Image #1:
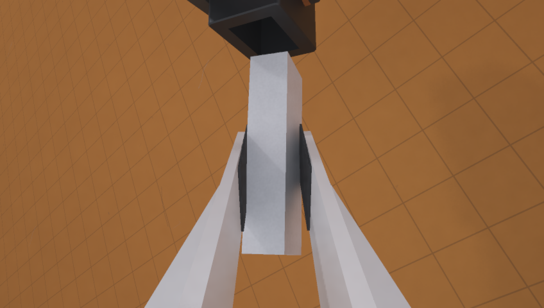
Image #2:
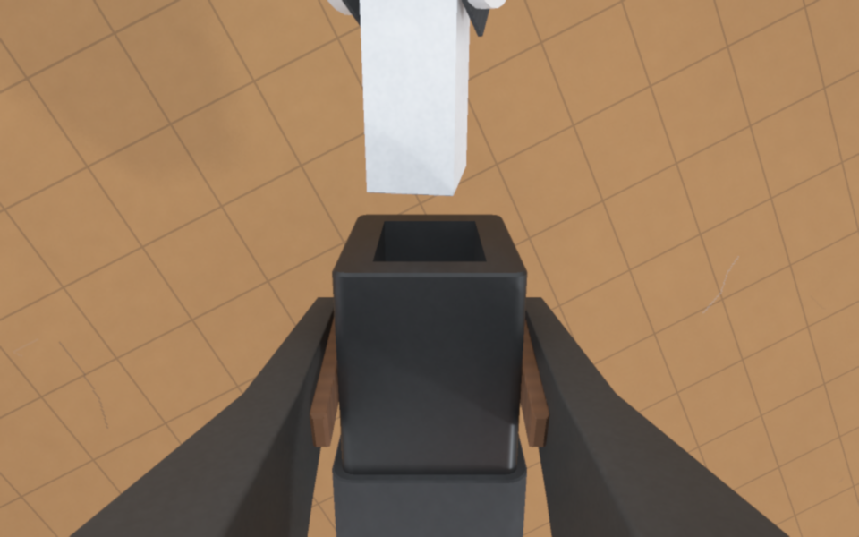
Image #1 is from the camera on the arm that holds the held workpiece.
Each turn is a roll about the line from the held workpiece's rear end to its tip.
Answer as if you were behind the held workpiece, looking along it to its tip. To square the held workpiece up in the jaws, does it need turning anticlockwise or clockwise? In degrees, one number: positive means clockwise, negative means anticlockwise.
17
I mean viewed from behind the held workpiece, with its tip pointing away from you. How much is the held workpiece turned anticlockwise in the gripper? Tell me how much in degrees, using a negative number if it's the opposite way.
17
